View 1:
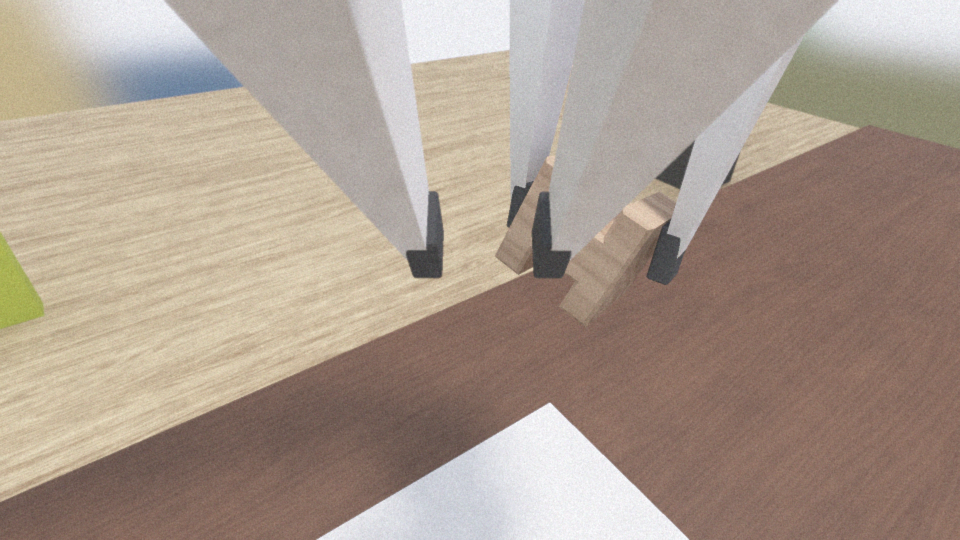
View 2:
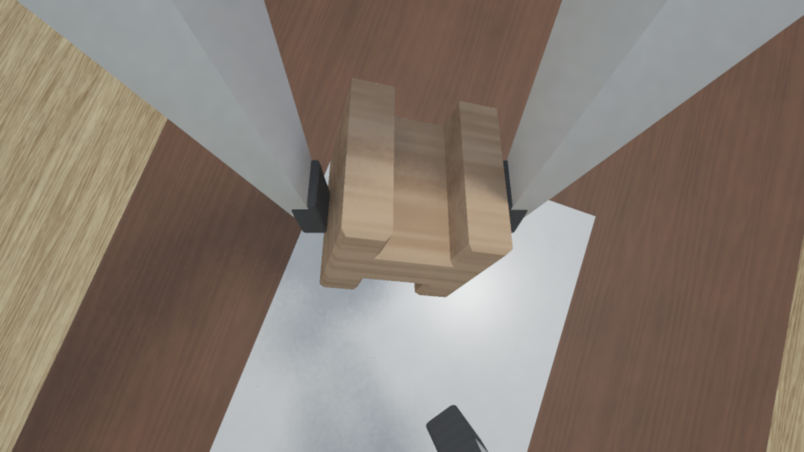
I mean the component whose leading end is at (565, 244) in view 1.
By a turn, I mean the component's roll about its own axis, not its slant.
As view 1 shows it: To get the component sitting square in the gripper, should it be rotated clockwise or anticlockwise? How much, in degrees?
anticlockwise, 17°

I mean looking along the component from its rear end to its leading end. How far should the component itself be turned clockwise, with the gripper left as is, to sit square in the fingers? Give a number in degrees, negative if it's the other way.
17

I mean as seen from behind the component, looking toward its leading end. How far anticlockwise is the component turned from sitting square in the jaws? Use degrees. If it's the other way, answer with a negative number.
17
